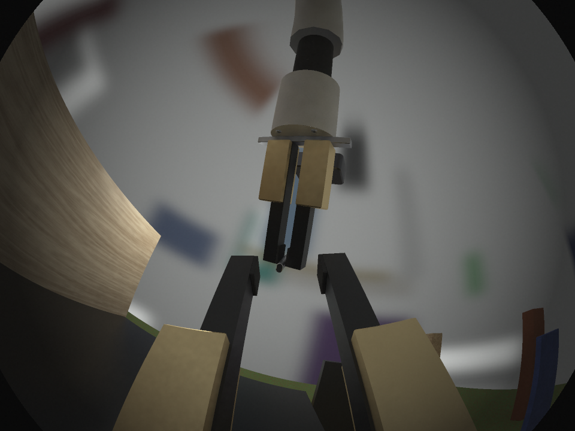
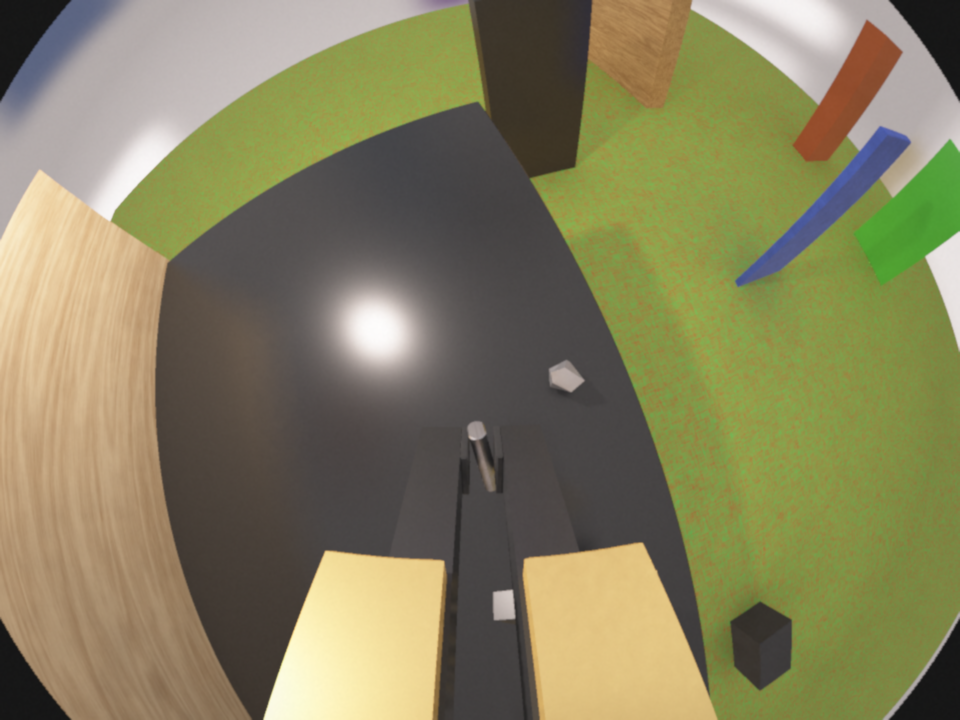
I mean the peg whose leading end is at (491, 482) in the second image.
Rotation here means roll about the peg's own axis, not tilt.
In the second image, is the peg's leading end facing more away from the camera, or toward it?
Away
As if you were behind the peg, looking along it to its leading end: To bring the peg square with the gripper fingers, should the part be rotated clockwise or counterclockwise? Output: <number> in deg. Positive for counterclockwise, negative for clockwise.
-9
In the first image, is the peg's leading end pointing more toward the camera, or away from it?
Toward
